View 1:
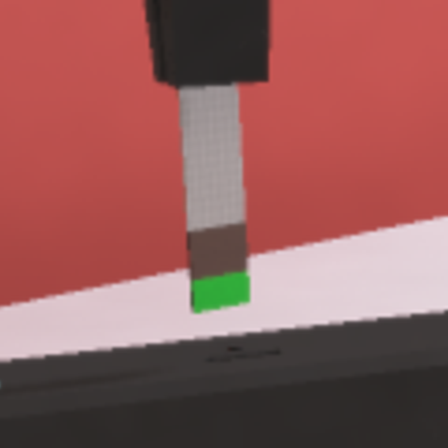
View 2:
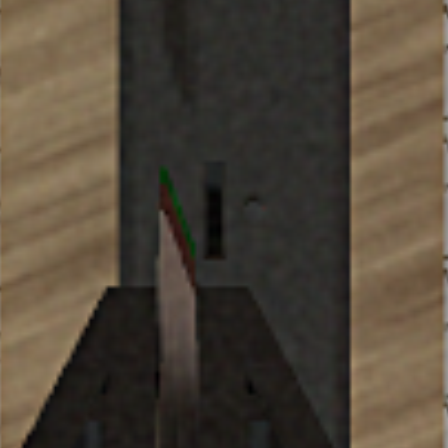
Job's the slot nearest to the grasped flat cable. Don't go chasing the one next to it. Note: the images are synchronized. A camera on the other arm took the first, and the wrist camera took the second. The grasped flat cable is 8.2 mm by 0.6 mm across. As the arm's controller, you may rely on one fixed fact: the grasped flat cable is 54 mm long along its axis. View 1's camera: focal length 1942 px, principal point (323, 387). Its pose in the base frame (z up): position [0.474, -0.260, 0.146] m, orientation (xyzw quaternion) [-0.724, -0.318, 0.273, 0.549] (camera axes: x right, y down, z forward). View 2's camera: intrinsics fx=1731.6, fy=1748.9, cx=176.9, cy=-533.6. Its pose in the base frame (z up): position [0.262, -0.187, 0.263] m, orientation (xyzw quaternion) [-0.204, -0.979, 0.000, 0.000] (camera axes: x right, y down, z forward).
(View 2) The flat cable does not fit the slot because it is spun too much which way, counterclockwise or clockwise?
counterclockwise
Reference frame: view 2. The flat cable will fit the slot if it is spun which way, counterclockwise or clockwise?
clockwise
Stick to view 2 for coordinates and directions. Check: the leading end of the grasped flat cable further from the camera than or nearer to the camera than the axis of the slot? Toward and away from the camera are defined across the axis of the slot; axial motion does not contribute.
nearer
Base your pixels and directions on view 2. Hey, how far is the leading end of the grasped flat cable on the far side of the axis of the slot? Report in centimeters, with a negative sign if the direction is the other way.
-0.3
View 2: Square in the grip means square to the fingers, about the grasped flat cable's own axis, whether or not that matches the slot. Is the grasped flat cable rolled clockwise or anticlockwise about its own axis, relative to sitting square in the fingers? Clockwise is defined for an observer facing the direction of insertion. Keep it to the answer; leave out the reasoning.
anticlockwise
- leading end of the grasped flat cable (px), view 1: (221, 308)
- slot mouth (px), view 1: (243, 355)
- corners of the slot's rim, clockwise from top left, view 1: (205, 358), (277, 350), (281, 352), (208, 361)
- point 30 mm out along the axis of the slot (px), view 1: (229, 112)
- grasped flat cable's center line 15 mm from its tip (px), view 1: (213, 184)
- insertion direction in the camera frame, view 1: [0.05, 0.97, 0.25]
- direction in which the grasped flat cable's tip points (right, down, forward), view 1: [0.05, 0.97, 0.25]
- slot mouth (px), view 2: (213, 210)
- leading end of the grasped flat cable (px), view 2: (177, 206)
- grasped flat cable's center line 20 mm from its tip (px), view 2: (177, 308)
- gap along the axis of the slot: 0.7 cm
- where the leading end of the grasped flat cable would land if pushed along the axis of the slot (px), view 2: (177, 176)
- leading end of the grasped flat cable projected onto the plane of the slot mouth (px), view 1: (224, 364)
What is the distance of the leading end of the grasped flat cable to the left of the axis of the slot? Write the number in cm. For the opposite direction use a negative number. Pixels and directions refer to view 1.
0.2
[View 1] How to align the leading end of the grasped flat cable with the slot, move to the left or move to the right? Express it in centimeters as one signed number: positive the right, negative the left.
0.2
